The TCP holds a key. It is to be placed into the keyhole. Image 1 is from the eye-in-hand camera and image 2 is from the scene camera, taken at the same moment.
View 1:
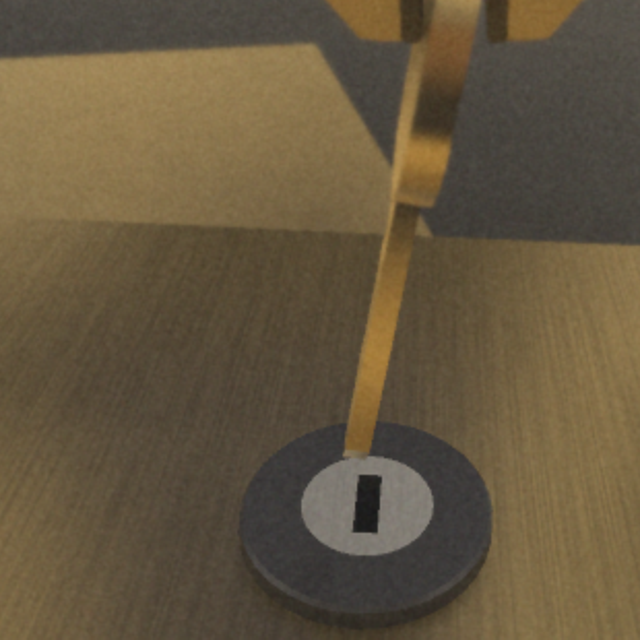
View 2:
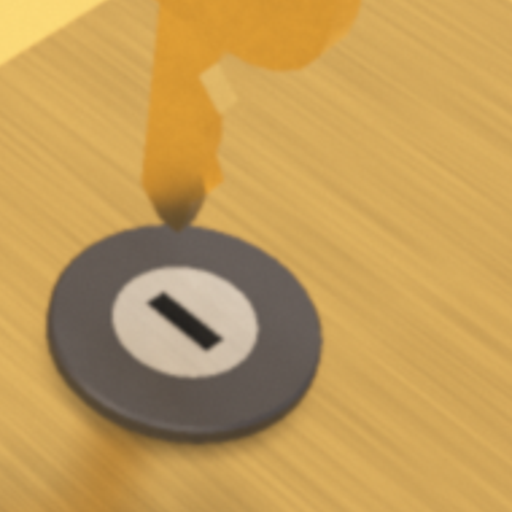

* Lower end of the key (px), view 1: (354, 450)
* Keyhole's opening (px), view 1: (367, 503)
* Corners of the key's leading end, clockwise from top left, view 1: (344, 440), (366, 443), (365, 460), (342, 456)
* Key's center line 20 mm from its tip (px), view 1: (391, 268)
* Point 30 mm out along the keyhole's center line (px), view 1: (378, 247)
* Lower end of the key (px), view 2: (177, 219)
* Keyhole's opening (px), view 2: (184, 321)
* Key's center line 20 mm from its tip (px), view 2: (194, 86)
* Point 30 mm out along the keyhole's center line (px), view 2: (237, 100)
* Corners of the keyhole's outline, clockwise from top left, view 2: (145, 303), (163, 290), (224, 339), (206, 352)
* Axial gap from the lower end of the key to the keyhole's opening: 0.0102 m
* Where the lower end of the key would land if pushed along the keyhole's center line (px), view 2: (161, 289)
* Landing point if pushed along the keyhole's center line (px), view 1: (351, 534)
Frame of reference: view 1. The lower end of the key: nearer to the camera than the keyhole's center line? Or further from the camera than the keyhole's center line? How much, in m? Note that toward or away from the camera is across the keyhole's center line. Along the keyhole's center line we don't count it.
0.0042 m nearer
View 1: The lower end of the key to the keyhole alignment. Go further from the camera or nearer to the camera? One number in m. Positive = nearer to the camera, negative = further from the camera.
-0.0042
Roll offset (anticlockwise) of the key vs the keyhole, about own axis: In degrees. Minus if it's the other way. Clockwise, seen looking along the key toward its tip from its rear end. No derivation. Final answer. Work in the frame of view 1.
+1
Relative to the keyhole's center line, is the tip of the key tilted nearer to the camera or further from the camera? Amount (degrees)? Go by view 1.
1° nearer
